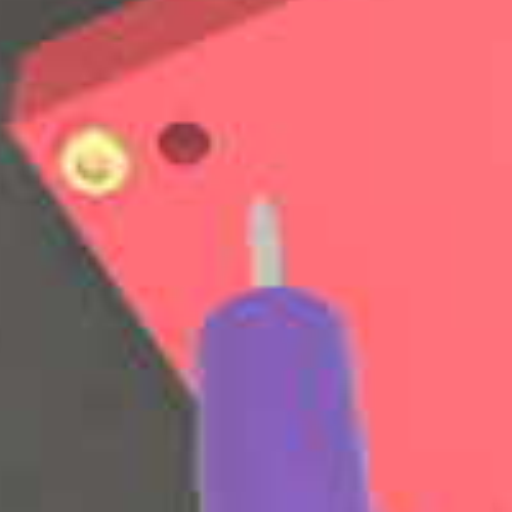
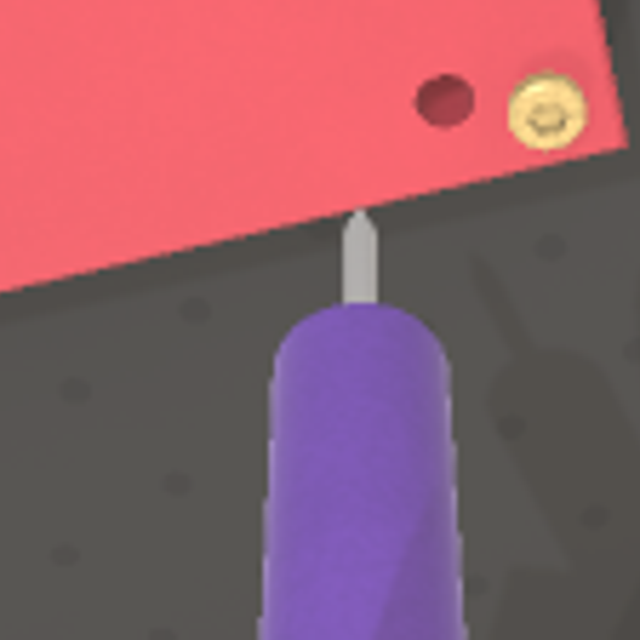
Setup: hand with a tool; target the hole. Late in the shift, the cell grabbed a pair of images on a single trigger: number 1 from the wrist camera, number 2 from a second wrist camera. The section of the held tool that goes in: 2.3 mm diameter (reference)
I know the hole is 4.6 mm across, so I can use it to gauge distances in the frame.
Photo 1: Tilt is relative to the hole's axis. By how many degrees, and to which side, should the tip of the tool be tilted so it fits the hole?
2° to the right
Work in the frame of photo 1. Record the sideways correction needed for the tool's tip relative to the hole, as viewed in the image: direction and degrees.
Right, 2°
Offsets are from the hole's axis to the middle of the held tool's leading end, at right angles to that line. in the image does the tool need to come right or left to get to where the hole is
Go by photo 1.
left
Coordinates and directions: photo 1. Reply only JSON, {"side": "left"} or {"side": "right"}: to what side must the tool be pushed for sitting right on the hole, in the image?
{"side": "left"}
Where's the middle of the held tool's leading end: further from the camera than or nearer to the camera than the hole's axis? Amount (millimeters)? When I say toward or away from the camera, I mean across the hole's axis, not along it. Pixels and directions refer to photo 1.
Nearer, 3.1 mm
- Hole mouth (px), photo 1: [183, 144]
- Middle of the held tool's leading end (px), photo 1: [260, 195]
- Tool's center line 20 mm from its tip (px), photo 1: [272, 348]
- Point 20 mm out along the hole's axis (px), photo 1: [179, 278]
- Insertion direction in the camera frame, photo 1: [-0.04, -0.62, 0.78]
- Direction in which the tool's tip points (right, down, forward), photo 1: [-0.07, -0.63, 0.78]
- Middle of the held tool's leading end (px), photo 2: [359, 209]
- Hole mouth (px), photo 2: [445, 101]
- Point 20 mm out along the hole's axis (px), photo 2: [463, 246]
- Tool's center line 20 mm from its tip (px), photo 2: [360, 373]
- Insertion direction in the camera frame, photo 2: [-0.04, -0.62, 0.78]
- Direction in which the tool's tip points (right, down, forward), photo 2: [-0.01, -0.61, 0.79]
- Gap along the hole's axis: 12.7 mm
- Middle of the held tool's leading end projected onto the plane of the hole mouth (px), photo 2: [354, 119]
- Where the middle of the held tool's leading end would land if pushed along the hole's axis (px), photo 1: [257, 114]
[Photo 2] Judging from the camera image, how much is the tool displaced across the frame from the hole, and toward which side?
7.0 mm toward the left
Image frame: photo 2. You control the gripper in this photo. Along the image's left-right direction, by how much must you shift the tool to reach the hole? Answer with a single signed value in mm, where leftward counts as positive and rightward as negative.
-7.0 mm
